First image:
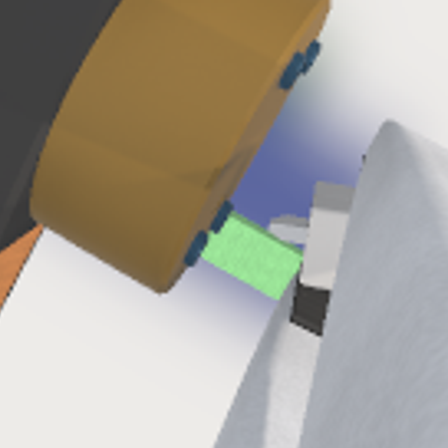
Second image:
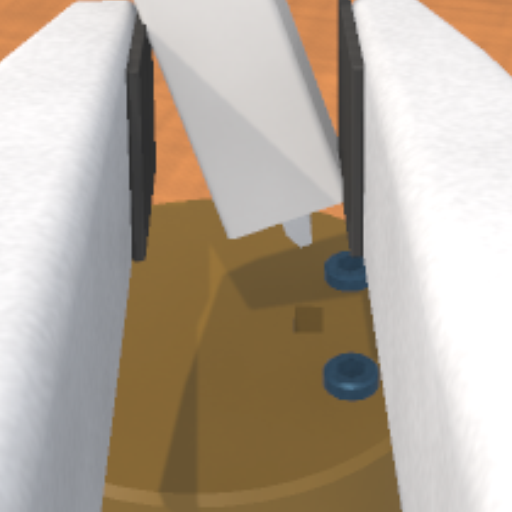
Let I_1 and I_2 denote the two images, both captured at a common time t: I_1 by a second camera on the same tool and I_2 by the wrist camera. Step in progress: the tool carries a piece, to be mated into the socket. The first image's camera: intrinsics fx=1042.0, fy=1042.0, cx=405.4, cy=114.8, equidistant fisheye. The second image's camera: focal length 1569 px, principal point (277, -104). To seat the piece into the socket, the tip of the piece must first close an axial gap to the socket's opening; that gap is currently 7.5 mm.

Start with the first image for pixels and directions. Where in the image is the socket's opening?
(219, 203)
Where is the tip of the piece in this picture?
(269, 225)
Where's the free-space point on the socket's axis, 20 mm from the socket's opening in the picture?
(344, 274)
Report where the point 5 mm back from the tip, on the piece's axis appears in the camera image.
(304, 231)
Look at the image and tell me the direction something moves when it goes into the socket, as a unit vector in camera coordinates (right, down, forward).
[-0.87, -0.49, -0.05]
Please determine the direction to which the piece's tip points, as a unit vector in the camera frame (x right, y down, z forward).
[-0.98, -0.17, -0.08]
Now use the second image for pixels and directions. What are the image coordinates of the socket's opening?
(308, 319)
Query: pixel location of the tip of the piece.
(305, 241)
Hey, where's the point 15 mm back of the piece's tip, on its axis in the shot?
(252, 104)
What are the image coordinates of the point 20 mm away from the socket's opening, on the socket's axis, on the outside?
(306, 137)
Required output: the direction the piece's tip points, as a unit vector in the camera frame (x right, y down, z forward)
[0.33, 0.91, 0.24]
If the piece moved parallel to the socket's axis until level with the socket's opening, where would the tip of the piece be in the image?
(306, 307)
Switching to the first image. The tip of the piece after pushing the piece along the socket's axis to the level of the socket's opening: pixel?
(223, 198)
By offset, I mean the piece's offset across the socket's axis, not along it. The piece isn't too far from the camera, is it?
Yes, it is.
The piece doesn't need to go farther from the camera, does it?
No, it doesn't.
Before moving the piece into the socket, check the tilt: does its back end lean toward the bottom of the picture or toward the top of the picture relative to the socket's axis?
Up
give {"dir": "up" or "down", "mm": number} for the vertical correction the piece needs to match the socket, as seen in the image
{"dir": "down", "mm": 0.8}
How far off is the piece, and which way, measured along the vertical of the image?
0.8 mm toward the top
